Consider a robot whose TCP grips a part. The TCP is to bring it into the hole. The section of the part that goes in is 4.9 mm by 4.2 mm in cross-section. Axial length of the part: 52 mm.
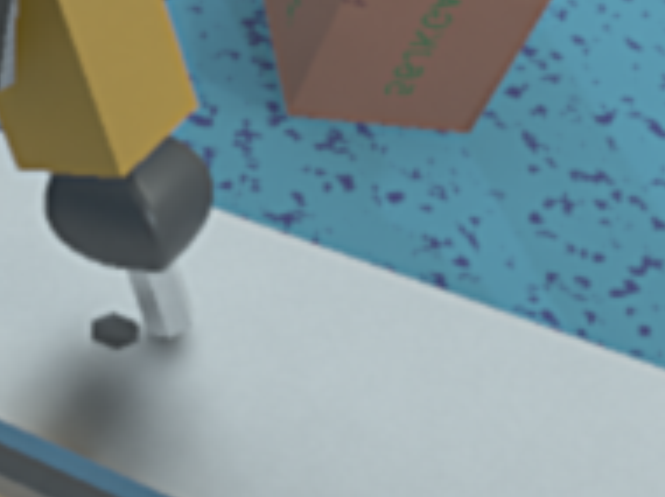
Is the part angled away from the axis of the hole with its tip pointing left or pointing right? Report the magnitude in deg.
Right, 22°

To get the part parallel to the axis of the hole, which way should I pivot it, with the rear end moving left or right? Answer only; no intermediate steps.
Right

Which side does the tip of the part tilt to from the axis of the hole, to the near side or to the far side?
Near side

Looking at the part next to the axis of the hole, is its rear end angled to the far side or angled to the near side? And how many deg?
Far side, 10°

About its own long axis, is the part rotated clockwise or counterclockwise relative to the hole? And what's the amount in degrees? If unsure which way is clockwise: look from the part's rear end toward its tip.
Clockwise, 8°

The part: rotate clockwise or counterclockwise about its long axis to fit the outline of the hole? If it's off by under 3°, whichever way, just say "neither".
Counterclockwise

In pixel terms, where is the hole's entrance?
[115, 330]

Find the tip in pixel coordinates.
[172, 323]

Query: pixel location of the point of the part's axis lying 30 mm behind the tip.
[75, 52]

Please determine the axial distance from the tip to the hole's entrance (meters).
0.0011 m

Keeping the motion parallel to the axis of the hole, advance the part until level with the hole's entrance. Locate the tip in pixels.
[170, 331]

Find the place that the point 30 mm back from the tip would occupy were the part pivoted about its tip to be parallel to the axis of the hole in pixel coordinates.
[210, 71]

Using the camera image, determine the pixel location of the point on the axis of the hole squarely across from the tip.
[116, 322]
